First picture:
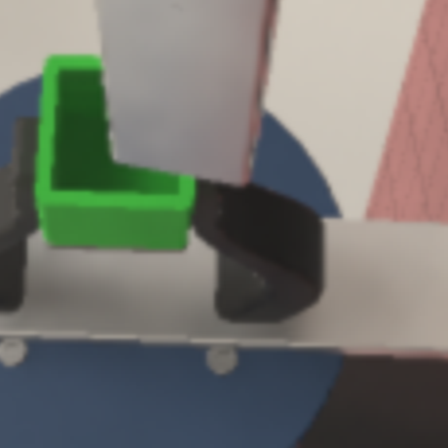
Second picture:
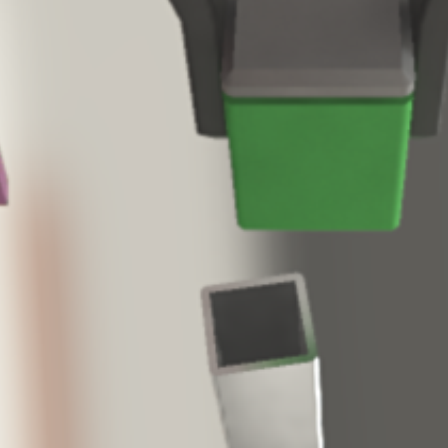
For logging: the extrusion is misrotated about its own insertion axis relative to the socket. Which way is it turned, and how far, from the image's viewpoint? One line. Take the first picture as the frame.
clockwise 9 degrees

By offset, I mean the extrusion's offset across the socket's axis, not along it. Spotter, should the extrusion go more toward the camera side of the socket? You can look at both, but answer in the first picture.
No

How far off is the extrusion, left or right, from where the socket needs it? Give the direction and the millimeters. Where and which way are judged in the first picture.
8.4 mm right

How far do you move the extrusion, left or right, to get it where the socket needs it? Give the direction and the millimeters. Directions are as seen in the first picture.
8.4 mm left
